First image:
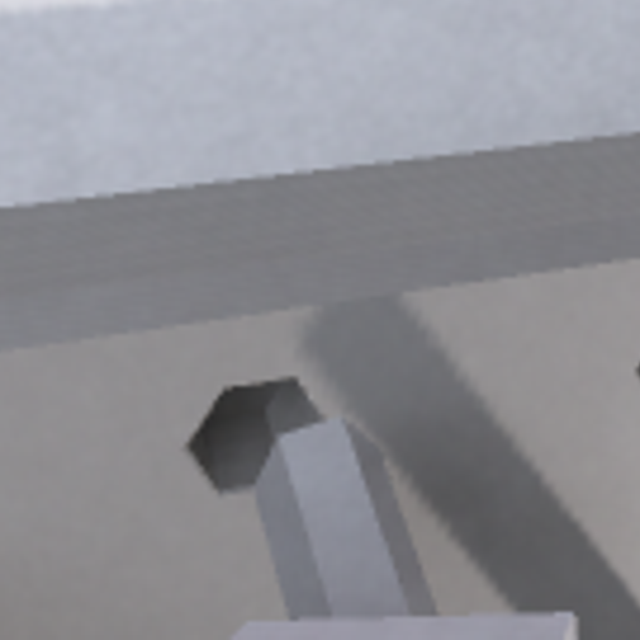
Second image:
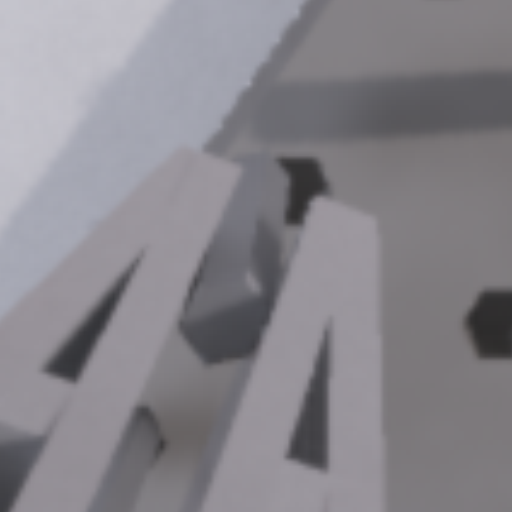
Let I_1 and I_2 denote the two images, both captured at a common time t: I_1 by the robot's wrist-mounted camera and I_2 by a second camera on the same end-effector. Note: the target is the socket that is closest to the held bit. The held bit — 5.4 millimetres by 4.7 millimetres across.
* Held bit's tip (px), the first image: (315, 464)
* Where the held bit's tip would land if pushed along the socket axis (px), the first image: (279, 365)
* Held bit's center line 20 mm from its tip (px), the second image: (237, 265)
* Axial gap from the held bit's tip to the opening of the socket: 8.8 mm
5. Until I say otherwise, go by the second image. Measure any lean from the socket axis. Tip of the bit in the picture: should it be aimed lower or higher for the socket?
lower
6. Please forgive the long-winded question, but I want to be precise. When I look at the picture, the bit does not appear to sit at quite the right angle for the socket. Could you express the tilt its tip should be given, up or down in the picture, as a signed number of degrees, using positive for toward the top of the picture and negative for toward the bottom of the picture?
-1.7°
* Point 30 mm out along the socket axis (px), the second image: (261, 303)
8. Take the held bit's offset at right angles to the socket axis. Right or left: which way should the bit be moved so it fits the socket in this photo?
right
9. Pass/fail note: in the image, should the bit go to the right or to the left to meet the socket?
To the right
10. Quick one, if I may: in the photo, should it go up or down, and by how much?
Down, 2.6 mm
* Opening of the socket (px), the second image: (292, 191)
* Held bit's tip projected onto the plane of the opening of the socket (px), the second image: (263, 159)
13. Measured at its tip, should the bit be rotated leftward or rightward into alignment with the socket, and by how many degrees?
Rightward, 2.3°
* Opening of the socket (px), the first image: (257, 436)
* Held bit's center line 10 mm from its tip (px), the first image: (360, 605)
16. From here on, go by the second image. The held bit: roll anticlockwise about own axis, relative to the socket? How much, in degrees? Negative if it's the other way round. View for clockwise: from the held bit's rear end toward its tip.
10.7
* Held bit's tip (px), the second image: (253, 184)
